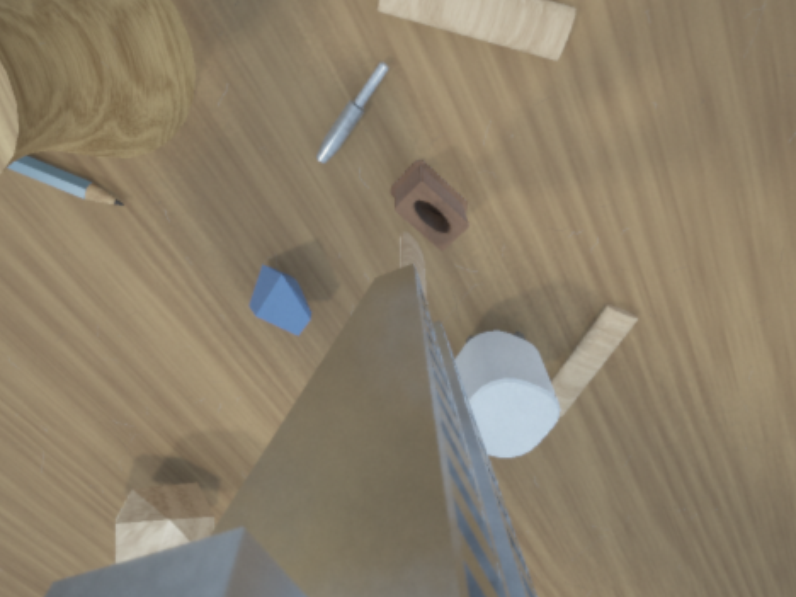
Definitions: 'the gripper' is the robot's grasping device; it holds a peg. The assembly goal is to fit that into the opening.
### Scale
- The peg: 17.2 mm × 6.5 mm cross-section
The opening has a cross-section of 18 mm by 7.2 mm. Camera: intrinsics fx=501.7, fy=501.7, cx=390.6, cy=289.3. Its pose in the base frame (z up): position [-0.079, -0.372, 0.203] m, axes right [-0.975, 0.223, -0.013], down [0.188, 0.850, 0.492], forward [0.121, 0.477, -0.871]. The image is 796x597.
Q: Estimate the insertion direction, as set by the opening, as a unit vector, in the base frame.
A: [0.00, 0.00, -1.00]
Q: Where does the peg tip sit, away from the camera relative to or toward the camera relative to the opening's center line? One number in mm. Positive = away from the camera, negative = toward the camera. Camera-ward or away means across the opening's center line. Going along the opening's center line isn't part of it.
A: +7
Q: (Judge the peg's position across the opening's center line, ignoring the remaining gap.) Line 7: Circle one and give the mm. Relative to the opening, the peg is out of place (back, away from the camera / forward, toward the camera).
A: Back, away from the camera, 7 mm
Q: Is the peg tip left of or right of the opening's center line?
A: left
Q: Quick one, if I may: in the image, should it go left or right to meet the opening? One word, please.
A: right
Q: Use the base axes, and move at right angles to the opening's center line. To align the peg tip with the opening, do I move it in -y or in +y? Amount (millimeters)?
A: -y, 6 mm
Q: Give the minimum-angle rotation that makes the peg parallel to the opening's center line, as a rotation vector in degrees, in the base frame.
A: [0, 0, 0]
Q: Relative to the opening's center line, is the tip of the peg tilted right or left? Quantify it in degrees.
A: right, 1°
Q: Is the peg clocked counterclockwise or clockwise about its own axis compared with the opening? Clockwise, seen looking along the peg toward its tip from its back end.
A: clockwise
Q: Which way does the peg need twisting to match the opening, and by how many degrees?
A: Counterclockwise, 24°
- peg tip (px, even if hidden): (412, 251)
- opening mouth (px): (432, 217)
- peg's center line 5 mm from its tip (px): (412, 257)
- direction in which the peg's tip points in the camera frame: [0.02, -0.49, 0.87]
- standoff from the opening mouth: 13 mm
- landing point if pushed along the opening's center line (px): (411, 237)
